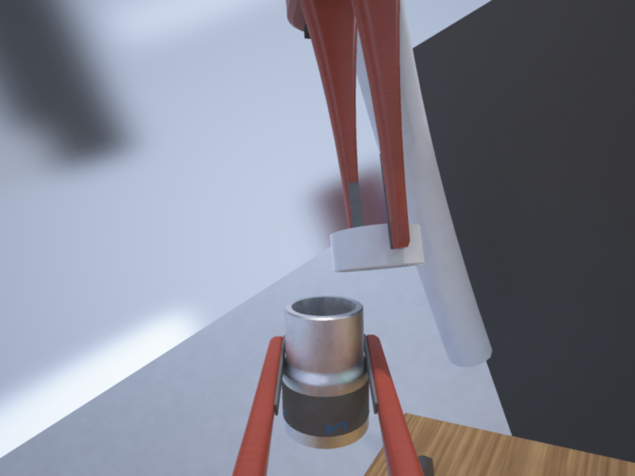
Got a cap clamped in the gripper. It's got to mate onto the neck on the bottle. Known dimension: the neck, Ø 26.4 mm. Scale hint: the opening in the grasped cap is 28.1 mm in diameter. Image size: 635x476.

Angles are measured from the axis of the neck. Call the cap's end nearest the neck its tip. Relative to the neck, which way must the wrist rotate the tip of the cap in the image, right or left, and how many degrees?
Left, 5 degrees

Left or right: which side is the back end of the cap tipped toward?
Left

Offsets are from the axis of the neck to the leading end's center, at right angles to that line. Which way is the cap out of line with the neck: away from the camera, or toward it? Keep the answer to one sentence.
It is out of line away from the camera.

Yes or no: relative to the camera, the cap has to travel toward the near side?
Yes

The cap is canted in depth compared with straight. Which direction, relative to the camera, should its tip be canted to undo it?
Away from the camera

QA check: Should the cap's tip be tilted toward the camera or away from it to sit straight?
The tip should be tilted 13° away from the camera.

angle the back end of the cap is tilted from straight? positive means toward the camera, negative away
-13°

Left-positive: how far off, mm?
-18.5 mm

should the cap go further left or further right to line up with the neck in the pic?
further left
